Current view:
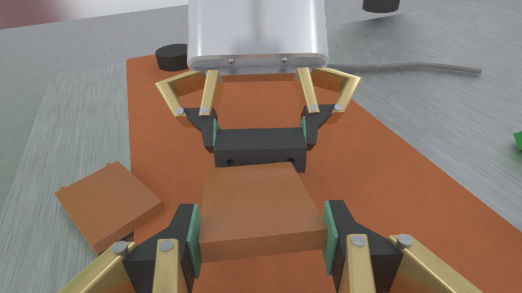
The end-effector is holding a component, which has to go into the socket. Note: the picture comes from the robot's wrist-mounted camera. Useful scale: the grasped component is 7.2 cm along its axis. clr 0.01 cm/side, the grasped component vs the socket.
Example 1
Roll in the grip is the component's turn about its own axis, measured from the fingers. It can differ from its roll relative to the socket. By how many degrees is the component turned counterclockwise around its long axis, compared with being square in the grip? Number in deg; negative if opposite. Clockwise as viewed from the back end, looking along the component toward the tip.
1

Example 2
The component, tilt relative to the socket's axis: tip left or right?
left

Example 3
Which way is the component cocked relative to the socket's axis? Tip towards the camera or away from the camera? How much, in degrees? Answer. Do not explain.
away, 15°

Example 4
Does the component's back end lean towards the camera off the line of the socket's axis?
yes

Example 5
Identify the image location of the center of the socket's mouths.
(260, 161)

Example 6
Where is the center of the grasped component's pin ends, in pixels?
(248, 167)

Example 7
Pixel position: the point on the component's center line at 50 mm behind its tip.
(258, 214)

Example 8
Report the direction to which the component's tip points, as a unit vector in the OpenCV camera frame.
[-0.12, -0.34, 0.93]

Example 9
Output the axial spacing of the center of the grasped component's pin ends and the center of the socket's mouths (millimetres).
4 mm

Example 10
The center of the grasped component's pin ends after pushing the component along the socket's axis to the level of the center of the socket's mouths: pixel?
(248, 163)

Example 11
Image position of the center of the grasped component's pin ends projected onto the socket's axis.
(260, 166)

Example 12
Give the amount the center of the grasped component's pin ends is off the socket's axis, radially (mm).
7 mm
